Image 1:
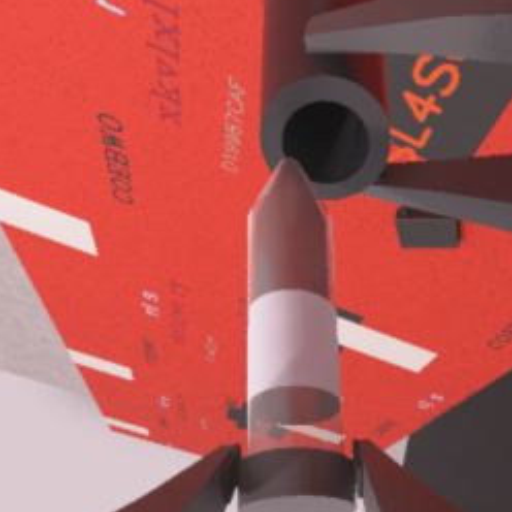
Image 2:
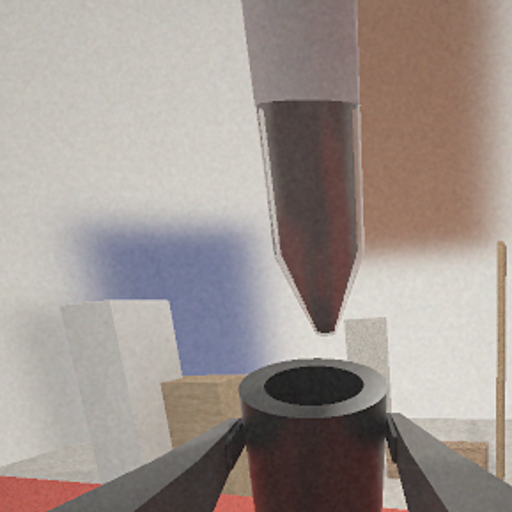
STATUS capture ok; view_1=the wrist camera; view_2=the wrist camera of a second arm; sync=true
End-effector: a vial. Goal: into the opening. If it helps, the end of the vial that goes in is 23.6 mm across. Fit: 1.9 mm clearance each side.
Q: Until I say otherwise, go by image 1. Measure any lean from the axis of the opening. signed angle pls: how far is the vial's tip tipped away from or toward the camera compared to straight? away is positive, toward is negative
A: -3°

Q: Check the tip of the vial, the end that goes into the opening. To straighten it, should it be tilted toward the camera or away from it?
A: Away from it

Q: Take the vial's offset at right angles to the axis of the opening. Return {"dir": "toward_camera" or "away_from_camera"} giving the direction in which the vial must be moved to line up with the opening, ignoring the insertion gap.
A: {"dir": "away_from_camera"}

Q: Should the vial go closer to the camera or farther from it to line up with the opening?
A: Farther

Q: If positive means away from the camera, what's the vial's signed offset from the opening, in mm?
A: -1.4 mm

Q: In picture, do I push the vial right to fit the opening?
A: Yes

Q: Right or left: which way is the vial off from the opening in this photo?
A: It's off to the left.

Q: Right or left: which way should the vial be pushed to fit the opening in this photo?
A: It should be pushed to the right.
